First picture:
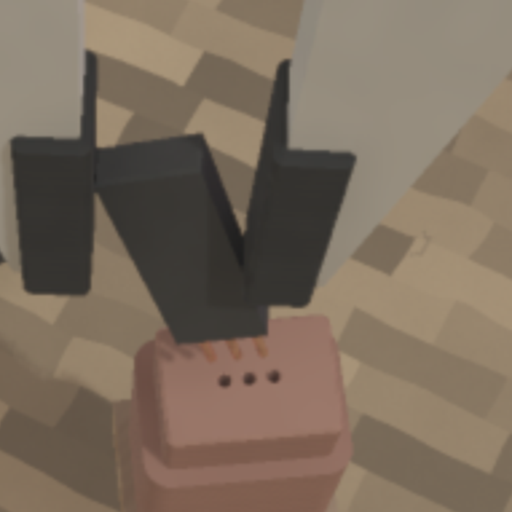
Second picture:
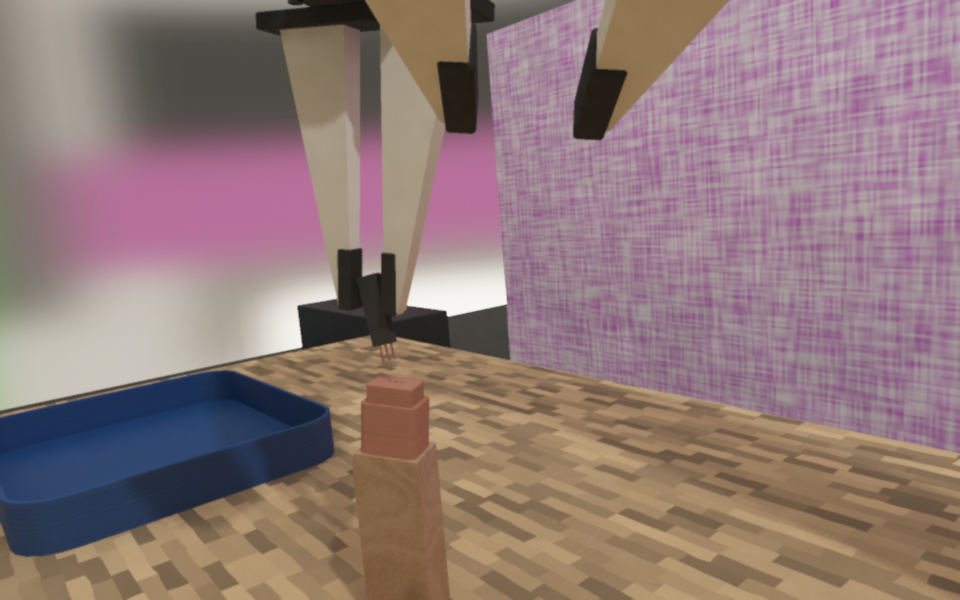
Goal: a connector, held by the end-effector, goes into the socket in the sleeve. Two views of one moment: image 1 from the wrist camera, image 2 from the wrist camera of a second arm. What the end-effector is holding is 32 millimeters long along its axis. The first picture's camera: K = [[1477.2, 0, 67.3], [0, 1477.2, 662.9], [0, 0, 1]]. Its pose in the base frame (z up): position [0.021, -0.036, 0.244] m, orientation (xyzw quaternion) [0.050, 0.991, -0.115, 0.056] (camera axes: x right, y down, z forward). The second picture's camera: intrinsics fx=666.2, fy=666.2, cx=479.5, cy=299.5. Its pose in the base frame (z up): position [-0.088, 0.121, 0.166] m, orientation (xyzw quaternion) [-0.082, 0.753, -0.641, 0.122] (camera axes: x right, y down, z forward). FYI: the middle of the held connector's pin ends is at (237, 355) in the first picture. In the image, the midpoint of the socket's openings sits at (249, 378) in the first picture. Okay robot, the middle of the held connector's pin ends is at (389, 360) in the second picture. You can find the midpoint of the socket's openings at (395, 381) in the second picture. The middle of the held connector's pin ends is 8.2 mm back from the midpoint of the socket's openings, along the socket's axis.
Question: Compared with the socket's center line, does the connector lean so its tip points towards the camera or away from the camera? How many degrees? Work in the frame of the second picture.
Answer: 12° towards
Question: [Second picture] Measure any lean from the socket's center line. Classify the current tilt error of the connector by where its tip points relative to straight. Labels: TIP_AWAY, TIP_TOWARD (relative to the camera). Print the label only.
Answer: TIP_TOWARD
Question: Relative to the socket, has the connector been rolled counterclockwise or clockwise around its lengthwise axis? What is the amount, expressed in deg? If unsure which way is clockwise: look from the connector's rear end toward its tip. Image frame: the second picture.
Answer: 8° clockwise
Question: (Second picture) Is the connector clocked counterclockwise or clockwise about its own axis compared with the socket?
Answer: clockwise
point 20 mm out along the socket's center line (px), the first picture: (273, 283)
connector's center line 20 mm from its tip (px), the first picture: (186, 243)
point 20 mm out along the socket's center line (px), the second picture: (395, 328)
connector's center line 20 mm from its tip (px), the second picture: (376, 307)
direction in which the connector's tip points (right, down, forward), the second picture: [0.24, 0.97, 0.00]
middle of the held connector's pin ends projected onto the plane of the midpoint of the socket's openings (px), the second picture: (388, 381)
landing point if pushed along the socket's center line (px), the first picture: (229, 390)
